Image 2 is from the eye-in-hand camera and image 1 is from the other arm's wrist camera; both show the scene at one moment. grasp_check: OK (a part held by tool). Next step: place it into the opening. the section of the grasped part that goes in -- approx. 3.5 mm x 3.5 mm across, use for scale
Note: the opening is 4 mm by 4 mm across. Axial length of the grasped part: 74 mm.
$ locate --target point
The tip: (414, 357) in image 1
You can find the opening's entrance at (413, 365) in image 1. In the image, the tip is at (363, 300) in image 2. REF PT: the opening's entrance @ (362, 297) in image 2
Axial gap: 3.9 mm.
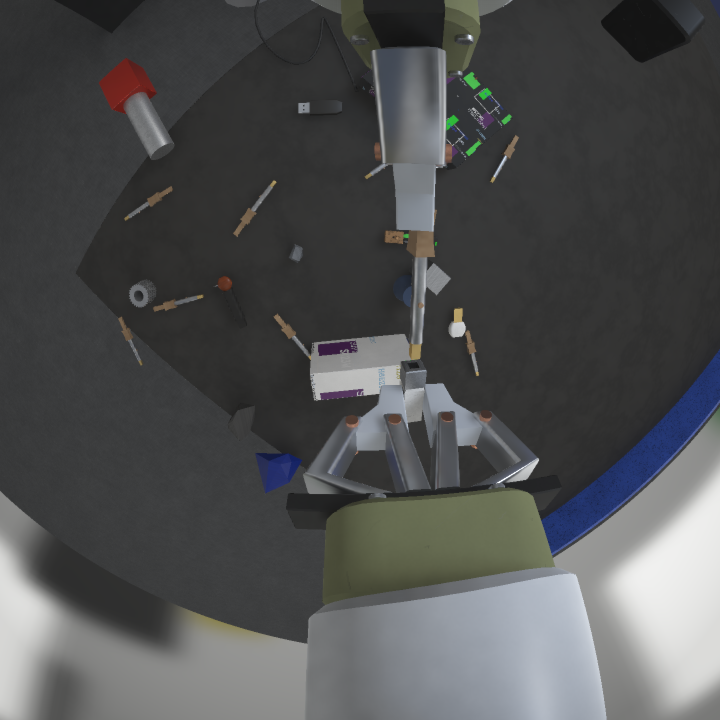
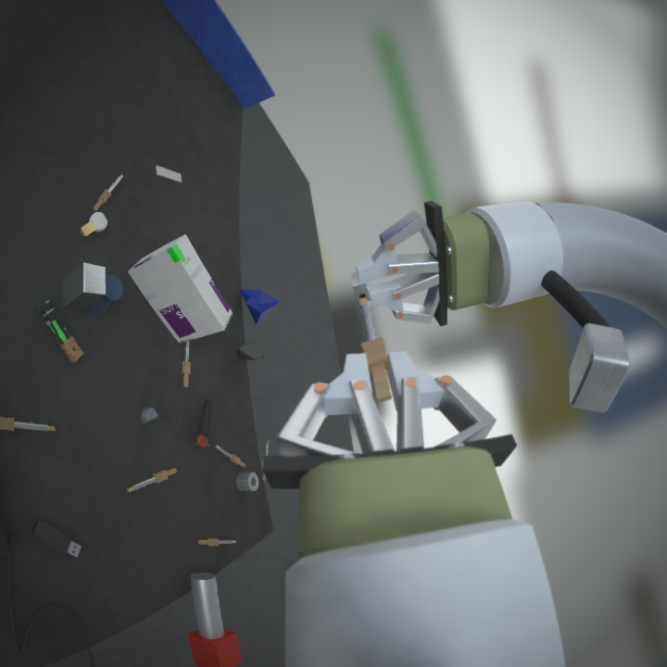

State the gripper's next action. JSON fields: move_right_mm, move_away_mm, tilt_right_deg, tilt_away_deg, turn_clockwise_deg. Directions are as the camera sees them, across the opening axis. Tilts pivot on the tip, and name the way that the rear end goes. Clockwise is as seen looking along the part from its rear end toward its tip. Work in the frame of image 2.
{"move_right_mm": -0.1, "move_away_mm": 0.1, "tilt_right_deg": 0, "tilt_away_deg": 0, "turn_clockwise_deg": 0}

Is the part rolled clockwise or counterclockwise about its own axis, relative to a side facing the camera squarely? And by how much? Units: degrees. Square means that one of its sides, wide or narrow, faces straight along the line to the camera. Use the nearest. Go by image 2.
Unclear from this view: somewhere between 8° clockwise and 38° counterclockwise. I'd look again from closer, or from another side.

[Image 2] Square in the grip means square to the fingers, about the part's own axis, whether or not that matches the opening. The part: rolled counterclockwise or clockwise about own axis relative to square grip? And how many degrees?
Can't tell exactly from this view: somewhere between 0° and 40° counterclockwise. A closer look or another angle would help.
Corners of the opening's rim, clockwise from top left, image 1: (407, 363), (416, 362), (419, 367), (410, 368)
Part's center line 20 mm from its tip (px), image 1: (417, 309)
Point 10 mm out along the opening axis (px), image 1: (415, 343)
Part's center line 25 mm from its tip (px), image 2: (369, 325)
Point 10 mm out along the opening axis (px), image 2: (364, 306)
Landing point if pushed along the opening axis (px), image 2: (362, 297)
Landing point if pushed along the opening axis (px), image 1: (413, 365)

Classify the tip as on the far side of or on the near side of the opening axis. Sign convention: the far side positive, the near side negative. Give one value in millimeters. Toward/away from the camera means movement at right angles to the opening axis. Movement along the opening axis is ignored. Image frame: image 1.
-0.1
